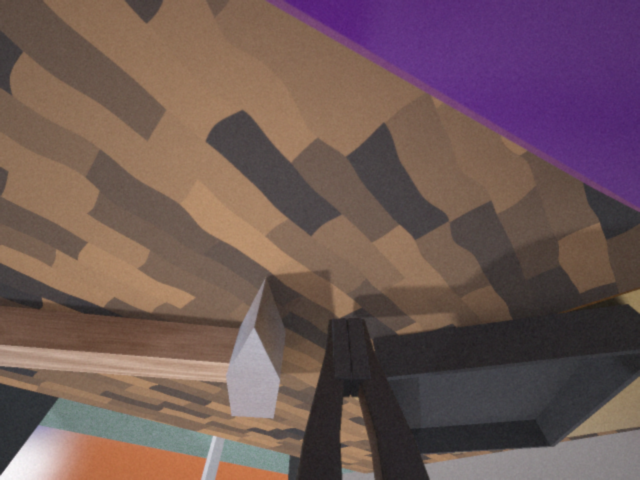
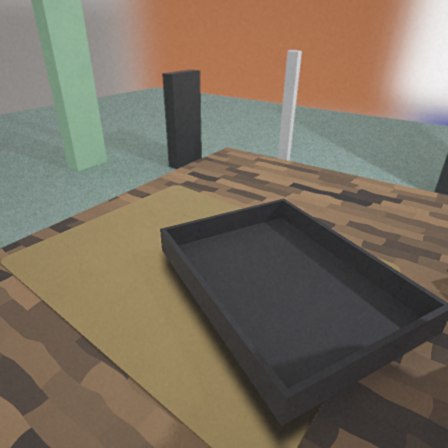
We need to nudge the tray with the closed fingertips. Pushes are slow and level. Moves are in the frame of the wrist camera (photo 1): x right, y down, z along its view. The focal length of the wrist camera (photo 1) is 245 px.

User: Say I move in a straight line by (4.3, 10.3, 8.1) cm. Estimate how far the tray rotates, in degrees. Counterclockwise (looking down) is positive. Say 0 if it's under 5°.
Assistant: 0

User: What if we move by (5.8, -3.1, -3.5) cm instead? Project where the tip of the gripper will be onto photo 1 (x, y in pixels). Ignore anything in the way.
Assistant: (516, 278)

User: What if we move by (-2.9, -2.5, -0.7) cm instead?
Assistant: (286, 281)
